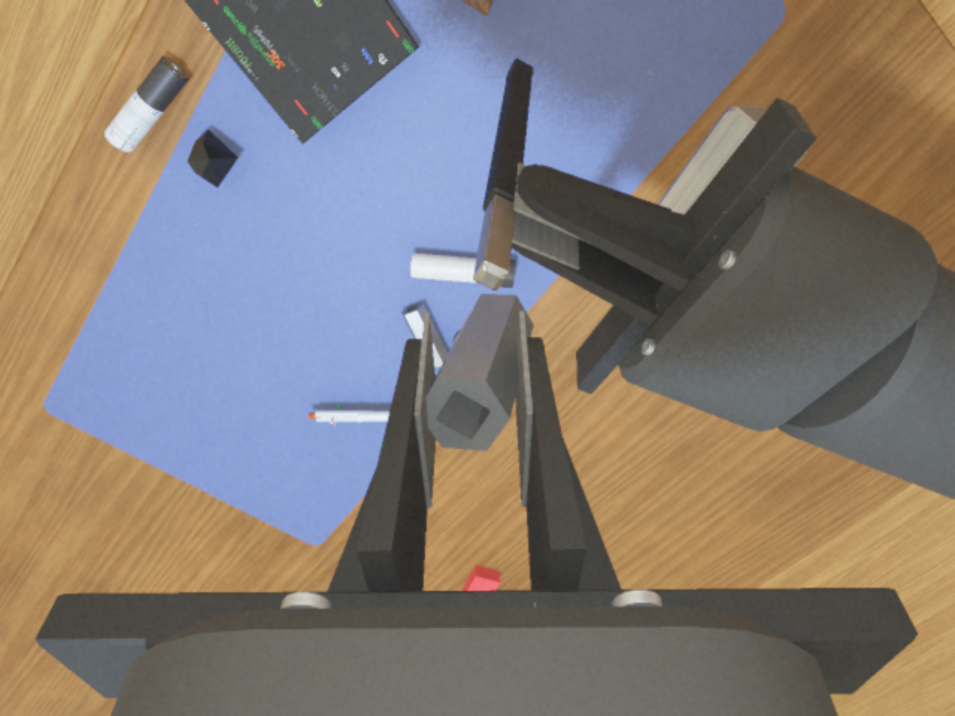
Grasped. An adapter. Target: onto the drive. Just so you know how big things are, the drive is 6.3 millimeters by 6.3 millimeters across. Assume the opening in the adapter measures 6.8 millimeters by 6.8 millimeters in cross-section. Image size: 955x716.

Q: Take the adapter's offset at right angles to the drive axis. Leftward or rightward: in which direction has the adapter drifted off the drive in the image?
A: Rightward
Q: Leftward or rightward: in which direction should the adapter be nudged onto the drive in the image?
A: Leftward
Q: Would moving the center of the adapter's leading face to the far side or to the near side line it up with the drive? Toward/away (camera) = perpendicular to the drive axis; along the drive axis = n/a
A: Near side
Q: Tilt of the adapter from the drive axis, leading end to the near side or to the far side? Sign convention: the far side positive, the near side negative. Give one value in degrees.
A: 18
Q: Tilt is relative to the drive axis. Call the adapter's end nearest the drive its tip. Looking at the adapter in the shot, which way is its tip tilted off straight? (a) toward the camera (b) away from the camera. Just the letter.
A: b
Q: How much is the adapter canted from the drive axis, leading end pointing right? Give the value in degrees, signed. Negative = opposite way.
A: 6
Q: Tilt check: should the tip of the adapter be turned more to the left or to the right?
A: left
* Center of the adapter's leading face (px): [499, 322]
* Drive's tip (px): [490, 279]
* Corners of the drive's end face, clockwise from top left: [484, 266], [505, 276], [495, 292], [474, 283]
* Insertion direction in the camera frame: [0.10, -0.70, 0.71]
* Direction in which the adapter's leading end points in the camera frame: [0.18, -0.43, 0.88]
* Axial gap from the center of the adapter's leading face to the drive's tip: 10.4 mm
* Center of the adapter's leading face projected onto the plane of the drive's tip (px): [502, 292]
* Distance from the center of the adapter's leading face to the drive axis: 4.4 mm
